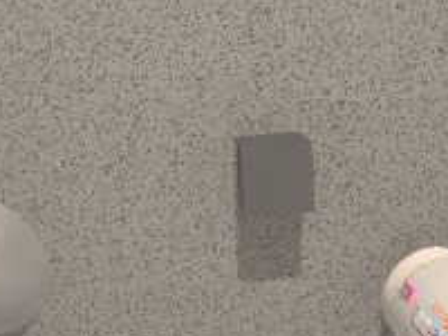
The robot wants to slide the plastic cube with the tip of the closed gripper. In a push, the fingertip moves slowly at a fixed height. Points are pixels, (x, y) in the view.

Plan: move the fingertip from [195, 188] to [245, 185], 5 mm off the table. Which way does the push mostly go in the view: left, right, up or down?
right

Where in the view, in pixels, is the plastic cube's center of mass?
[273, 172]

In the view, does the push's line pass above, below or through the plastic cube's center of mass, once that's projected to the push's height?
Below it

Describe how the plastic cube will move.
It slides, and turns counterclockwise by about 10° (seen from above).
